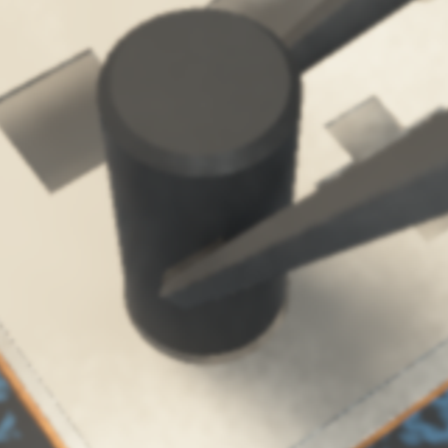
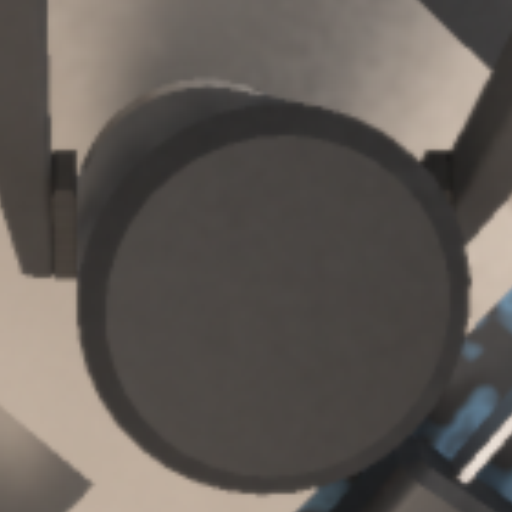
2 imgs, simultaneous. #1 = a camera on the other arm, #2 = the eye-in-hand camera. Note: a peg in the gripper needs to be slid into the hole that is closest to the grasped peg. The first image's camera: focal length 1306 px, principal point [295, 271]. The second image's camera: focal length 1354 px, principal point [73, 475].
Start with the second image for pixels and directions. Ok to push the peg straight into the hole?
Yes. It's lined up and straight, so push it straight in.
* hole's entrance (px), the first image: [207, 289]
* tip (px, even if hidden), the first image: [206, 288]
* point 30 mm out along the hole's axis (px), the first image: [205, 199]
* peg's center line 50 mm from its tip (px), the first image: [201, 122]
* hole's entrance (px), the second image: [201, 213]
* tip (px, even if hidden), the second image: [201, 215]
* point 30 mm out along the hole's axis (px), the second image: [231, 248]
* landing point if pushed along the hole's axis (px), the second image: [201, 215]
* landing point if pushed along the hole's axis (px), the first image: [206, 288]
